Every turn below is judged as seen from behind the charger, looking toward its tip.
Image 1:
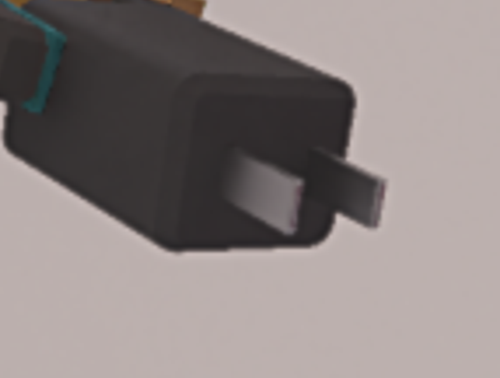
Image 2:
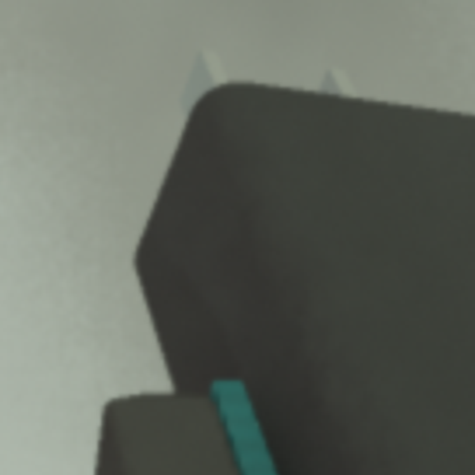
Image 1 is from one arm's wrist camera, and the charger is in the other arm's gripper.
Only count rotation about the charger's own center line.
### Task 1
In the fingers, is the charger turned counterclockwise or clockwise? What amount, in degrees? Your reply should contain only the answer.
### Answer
Clockwise, 10°
